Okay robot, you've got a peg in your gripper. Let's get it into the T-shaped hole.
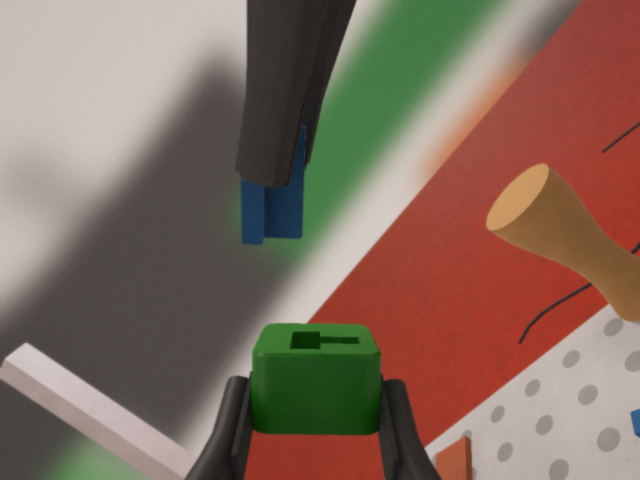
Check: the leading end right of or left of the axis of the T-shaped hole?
left
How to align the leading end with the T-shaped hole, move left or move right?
right
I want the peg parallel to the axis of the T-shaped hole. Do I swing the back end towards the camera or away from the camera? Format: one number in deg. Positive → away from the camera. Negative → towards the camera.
18
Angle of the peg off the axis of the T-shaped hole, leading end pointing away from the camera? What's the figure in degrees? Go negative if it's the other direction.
18
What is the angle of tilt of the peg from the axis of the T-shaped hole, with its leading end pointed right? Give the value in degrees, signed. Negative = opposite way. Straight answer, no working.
-1
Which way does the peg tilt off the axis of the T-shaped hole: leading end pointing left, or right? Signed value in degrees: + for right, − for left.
-1
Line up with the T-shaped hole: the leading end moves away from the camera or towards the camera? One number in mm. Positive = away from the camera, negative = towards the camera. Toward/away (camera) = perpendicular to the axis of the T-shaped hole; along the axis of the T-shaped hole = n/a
-7.7
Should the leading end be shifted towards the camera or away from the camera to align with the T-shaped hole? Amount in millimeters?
towards, 7.7 mm
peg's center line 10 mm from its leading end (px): (274, 198)
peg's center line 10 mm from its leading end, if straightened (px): (274, 196)
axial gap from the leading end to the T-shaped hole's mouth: 24.8 mm
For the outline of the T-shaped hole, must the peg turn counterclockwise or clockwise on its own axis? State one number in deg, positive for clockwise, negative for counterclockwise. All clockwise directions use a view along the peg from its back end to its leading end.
1
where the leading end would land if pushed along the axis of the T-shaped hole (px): (273, 331)
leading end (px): (274, 235)
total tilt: 18 degrees
